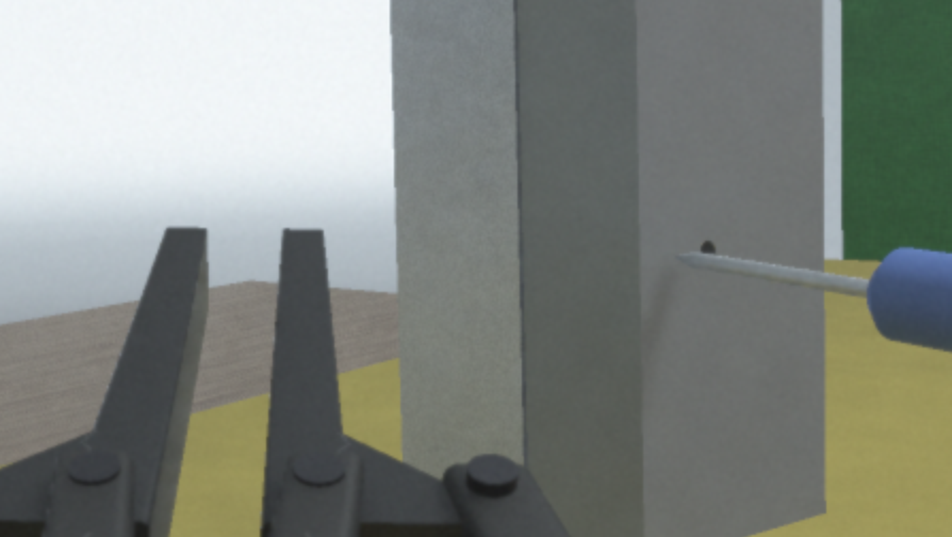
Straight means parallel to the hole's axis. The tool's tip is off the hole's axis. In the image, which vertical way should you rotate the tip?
Down
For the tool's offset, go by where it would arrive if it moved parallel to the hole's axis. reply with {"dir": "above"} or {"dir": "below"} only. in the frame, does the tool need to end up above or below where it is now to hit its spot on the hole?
{"dir": "above"}
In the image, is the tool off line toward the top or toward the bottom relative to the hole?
Toward the bottom
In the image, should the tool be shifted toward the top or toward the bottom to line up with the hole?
Toward the top
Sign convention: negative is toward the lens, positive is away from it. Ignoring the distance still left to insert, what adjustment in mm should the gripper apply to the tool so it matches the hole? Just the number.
6.5
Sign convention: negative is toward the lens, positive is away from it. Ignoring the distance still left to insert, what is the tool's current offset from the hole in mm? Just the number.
-6.5
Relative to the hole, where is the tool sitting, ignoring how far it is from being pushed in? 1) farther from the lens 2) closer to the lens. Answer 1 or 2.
2
